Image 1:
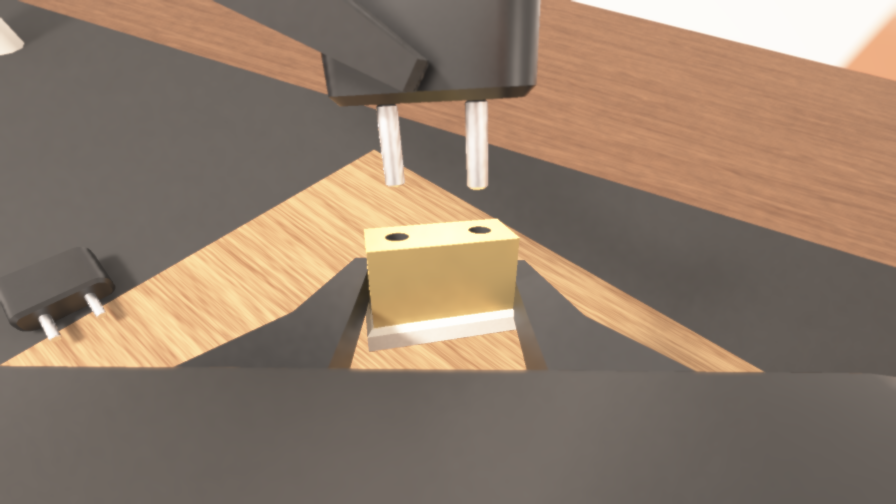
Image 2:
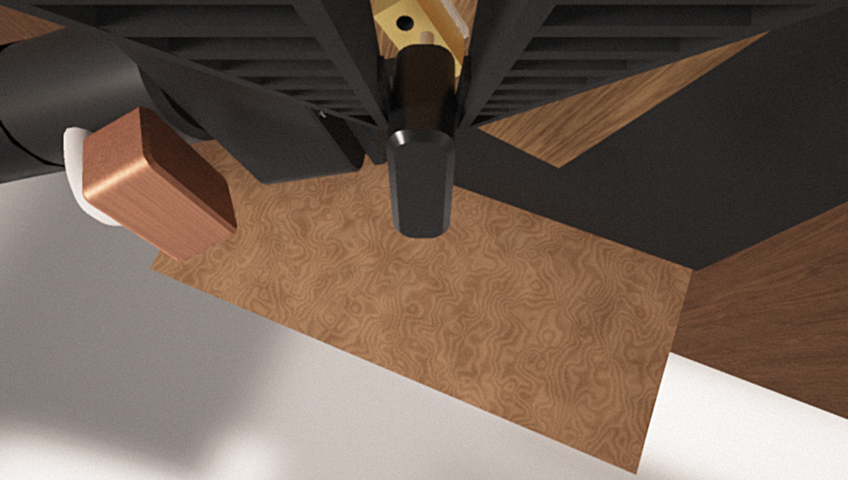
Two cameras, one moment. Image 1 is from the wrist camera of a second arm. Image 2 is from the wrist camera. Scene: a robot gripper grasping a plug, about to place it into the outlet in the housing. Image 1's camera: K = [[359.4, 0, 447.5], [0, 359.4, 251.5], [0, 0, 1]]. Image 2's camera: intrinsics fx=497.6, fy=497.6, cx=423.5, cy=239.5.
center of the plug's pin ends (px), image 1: x=435, y=186
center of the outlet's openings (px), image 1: x=439, y=233
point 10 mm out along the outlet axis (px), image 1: x=439, y=189
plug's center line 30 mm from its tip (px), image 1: x=424, y=25
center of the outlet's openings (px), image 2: x=421, y=46
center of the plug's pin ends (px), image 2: x=426, y=64
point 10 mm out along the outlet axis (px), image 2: x=421, y=68
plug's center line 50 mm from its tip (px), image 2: x=420, y=195
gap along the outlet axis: 10.3 mm
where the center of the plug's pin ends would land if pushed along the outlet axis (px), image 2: x=426, y=42
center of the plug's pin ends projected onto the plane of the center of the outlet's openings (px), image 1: x=435, y=230

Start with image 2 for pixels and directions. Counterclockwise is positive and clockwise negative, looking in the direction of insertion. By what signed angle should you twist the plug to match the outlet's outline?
+32°

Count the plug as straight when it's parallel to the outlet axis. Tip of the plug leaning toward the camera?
No

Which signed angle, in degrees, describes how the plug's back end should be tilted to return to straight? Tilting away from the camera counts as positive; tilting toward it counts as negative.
+3°

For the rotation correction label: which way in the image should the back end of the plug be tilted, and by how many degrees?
Right, 2°

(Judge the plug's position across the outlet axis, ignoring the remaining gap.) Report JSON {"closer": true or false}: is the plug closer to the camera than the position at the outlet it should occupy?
{"closer": true}

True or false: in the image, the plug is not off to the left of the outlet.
True
